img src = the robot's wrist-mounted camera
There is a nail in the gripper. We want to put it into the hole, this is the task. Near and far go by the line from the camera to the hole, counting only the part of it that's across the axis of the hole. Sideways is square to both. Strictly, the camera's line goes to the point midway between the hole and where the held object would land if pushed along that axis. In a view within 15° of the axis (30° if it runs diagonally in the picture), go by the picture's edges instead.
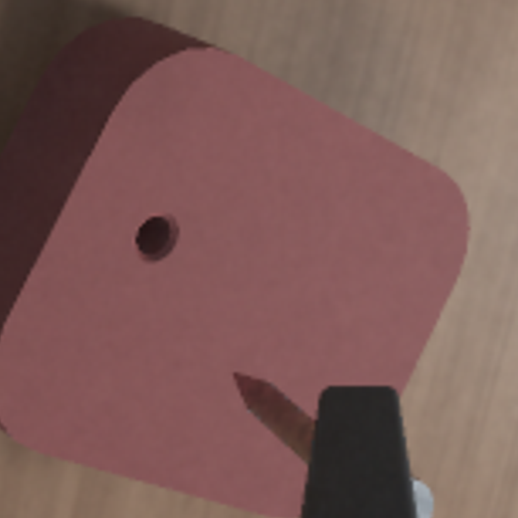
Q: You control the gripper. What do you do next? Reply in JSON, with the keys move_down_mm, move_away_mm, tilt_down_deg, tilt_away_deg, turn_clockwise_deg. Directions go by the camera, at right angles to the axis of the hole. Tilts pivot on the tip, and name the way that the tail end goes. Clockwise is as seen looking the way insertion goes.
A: {"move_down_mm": -7.4, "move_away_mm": -4.8, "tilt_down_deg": -6, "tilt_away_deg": 5, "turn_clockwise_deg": 0}
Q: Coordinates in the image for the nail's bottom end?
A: [234, 374]
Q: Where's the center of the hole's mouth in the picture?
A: [156, 237]
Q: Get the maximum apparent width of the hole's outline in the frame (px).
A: 42
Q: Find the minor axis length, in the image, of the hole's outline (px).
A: 31
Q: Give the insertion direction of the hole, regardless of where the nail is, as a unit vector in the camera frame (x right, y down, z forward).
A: [-0.67, -0.26, 0.69]
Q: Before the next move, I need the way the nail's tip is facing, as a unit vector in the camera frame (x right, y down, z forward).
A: [-0.57, -0.31, 0.76]
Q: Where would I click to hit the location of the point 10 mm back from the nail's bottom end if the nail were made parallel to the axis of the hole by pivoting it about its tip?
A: [300, 416]
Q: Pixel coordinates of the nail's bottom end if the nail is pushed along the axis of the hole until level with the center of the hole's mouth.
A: [148, 319]
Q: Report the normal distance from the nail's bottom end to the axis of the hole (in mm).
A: 9
